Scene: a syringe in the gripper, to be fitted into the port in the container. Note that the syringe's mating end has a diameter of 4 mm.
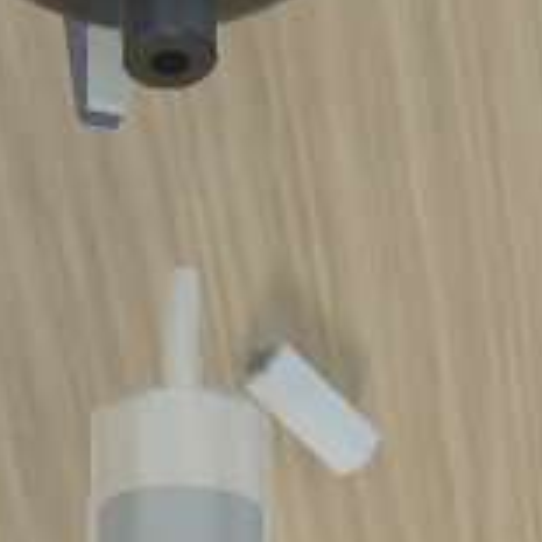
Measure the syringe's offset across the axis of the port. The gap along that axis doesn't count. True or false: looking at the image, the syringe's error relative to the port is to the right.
True
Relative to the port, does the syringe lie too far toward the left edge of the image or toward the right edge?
It lies too far toward the right edge.
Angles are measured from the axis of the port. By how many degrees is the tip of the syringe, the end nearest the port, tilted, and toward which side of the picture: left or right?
2° to the right
